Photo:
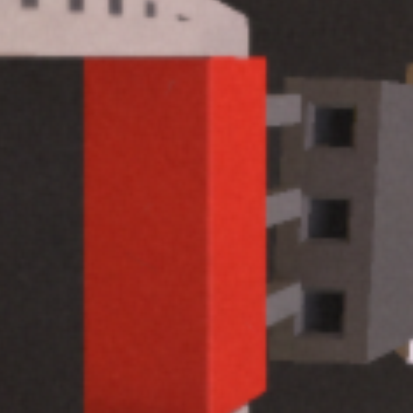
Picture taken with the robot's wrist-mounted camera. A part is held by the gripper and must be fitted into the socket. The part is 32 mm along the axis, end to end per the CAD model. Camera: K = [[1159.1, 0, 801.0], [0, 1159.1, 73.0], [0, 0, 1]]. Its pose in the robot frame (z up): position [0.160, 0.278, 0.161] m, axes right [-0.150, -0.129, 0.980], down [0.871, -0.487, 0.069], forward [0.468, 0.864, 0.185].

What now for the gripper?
Swing the part's back end 4.2° up in the image, pivoting on its leading end. Shift the part 2.8 mm down in the image and 3.8 mm towards the camera. Then guide it straight in.

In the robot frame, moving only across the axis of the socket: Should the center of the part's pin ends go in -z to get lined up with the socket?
No

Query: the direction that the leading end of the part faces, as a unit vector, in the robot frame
[0.46, 0.87, 0.19]

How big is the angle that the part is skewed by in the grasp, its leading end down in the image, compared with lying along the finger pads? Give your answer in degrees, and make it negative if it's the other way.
0.0

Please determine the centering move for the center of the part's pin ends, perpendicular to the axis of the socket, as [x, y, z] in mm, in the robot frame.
[1.4, -1.8, 4.1]

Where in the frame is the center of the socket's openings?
(325, 219)

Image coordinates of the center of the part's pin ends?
(287, 202)

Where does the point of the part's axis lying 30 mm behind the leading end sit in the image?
(156, 237)

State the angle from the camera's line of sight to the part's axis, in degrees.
24.8°

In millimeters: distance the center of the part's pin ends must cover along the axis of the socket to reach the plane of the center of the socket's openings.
2.3 mm

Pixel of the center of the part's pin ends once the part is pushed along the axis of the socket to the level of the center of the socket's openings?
(294, 201)
